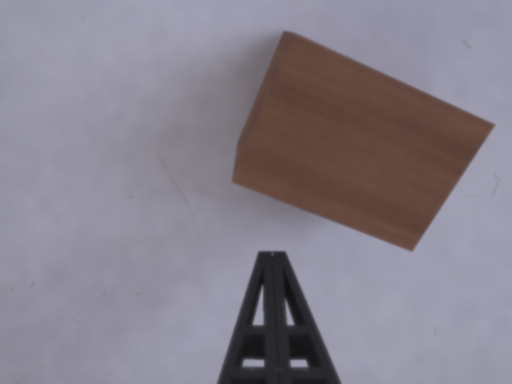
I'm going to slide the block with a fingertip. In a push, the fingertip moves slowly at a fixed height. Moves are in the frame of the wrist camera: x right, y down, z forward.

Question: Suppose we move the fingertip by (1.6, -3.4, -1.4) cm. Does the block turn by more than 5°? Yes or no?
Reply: Yes

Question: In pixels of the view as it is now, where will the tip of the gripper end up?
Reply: (339, 127)

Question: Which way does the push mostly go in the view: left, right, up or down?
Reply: up

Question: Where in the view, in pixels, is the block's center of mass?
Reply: (344, 134)

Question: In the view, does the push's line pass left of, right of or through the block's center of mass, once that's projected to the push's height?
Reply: Left of it

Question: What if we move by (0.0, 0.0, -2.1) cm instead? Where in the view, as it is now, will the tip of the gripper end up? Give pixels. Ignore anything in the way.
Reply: (275, 276)

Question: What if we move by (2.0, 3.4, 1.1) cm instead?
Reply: (336, 365)

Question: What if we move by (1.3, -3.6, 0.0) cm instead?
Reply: (320, 129)

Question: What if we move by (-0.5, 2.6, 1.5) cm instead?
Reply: (254, 336)

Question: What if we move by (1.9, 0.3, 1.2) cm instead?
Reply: (332, 263)

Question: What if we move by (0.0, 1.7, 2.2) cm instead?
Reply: (269, 301)
